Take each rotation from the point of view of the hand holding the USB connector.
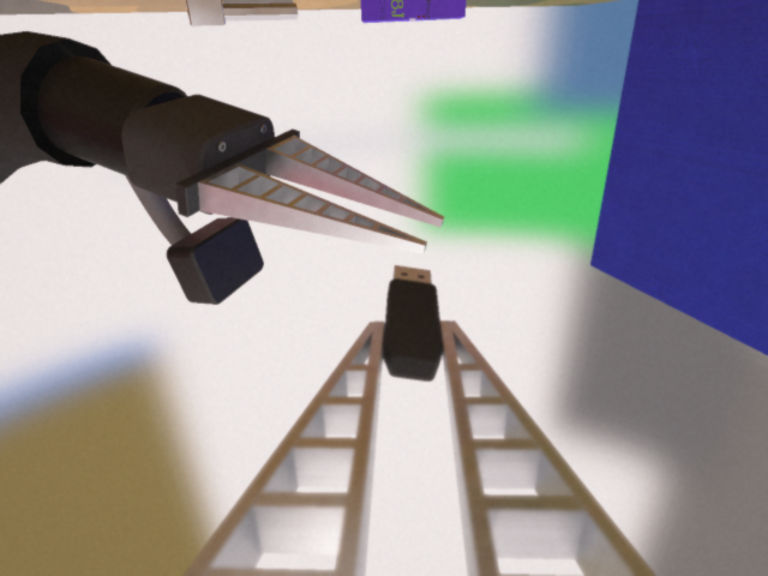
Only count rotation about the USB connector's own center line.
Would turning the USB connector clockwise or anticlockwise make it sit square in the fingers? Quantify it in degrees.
anticlockwise, 10.7°
